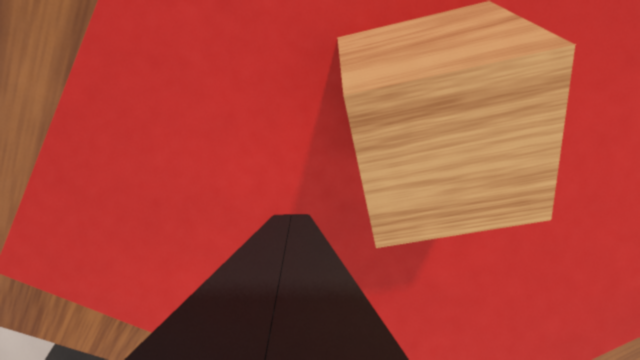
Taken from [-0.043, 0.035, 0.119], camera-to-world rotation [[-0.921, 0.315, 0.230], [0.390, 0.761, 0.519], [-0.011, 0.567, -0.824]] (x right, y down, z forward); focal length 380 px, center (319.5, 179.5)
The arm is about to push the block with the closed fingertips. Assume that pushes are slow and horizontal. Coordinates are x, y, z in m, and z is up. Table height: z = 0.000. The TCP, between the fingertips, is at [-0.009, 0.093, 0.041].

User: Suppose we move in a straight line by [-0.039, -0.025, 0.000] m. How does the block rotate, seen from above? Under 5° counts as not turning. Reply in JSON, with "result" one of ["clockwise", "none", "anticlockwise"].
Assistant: {"result": "clockwise"}
